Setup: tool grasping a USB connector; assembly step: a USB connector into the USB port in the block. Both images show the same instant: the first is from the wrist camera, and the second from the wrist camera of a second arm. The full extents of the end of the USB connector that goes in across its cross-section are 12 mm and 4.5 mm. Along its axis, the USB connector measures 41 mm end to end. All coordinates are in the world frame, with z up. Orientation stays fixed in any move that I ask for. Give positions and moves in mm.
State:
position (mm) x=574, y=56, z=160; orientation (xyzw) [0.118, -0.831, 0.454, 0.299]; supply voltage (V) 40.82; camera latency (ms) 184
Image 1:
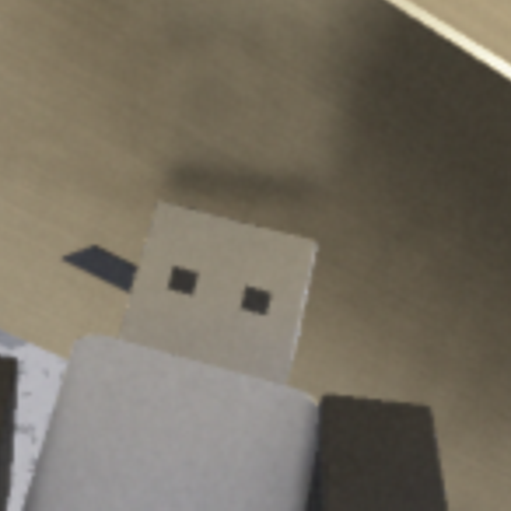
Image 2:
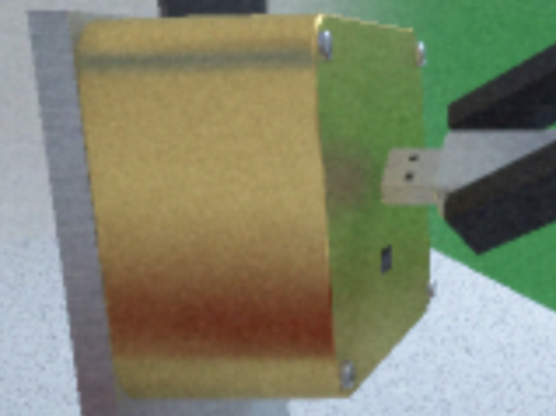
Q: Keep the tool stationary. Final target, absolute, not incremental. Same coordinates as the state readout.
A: x=574, y=56, z=160
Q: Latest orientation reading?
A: [0.118, -0.831, 0.454, 0.299]
